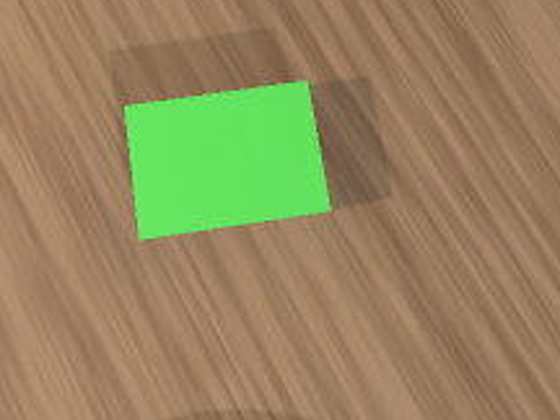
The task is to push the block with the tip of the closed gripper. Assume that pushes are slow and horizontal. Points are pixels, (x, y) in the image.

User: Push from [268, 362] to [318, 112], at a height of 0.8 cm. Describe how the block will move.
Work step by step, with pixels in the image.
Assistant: In the image, it goes mostly up.
The center of mass is at [225, 161].
The push's line passes right of the center of mass.
Pushing up, right of the center of mass, turns it counterclockwise.
Answer: It slides, and turns counterclockwise by about 50° (seen from above).
